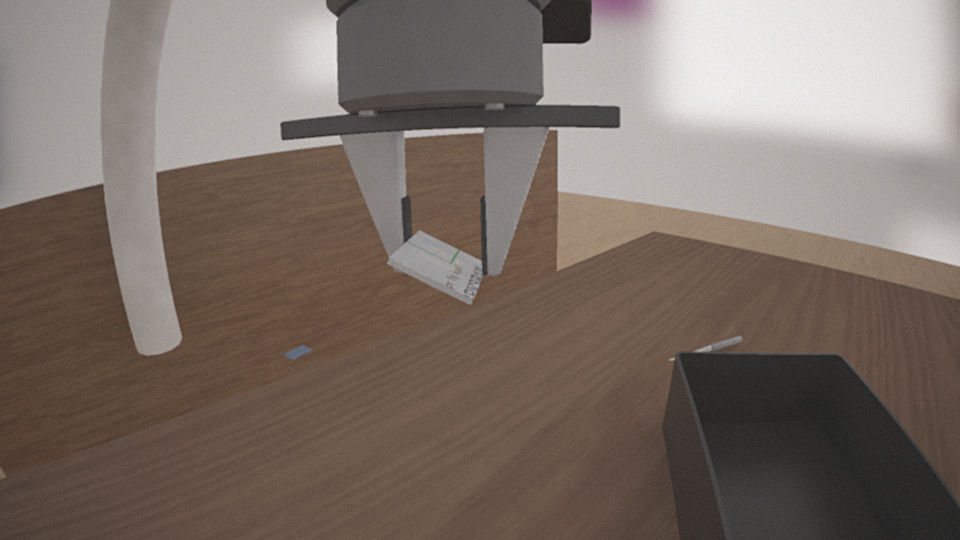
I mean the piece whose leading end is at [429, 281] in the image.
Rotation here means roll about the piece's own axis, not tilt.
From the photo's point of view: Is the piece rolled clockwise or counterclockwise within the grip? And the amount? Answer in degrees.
27° clockwise
